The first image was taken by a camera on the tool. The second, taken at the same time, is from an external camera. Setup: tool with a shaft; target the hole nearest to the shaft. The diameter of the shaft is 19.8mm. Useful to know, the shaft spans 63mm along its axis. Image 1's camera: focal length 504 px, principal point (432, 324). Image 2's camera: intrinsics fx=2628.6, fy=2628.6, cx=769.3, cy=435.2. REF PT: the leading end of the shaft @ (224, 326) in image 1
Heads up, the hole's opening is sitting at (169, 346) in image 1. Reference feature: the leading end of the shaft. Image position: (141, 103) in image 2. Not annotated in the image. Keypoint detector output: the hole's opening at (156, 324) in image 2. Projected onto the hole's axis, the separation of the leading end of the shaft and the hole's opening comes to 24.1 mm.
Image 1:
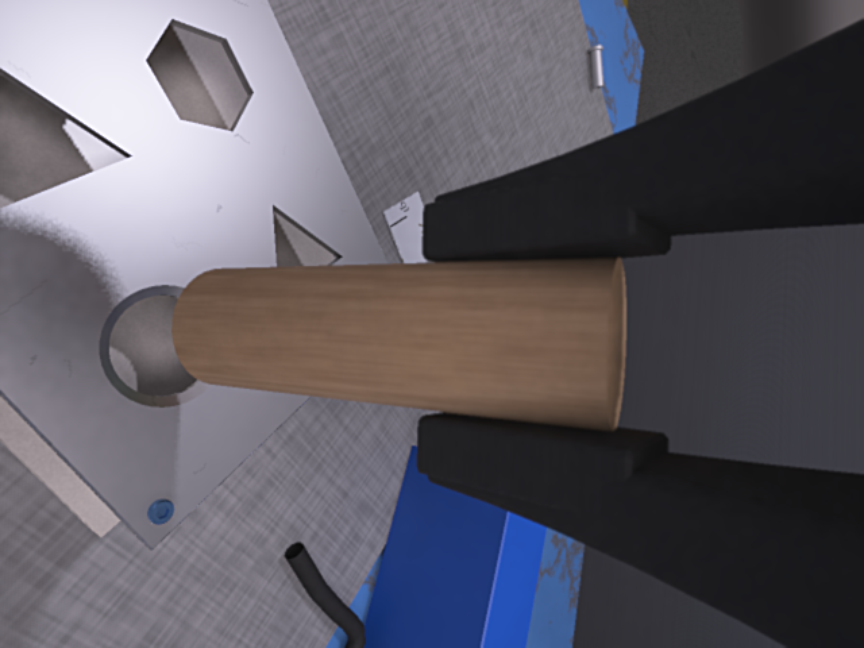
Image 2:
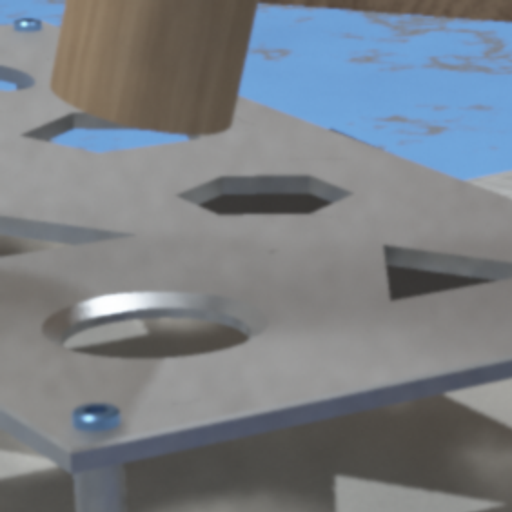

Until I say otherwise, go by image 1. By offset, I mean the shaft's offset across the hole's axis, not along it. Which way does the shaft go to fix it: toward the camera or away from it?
Away from the camera, 1.2 mm.

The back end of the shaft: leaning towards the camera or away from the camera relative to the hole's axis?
Away

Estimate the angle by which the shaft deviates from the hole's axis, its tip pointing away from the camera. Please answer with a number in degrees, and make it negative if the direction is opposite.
-14

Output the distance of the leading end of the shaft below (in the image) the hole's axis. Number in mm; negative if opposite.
-3.9

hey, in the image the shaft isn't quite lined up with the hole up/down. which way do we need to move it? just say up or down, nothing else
down

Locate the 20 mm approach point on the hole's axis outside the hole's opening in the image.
(217, 349)

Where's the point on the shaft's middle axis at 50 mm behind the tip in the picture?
(506, 339)

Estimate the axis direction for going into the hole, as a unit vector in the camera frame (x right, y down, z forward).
[-0.77, 0.00, 0.64]

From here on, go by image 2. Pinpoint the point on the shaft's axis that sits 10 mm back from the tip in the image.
(159, 16)

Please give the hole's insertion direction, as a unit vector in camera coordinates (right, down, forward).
[-0.03, 0.94, 0.34]

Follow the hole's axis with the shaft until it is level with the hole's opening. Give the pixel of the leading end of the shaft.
(152, 313)

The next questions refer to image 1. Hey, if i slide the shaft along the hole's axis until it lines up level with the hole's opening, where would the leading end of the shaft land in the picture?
(164, 326)
